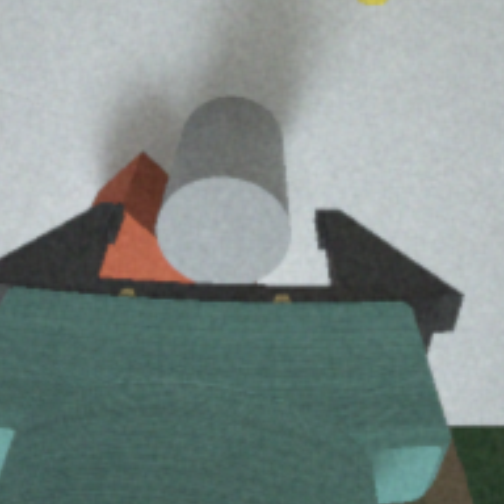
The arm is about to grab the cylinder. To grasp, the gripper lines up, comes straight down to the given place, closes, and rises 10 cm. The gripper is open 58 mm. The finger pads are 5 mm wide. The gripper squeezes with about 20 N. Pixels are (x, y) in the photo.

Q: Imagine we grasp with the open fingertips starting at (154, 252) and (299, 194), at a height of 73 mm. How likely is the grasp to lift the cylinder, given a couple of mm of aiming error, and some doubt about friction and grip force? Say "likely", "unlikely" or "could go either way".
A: could go either way
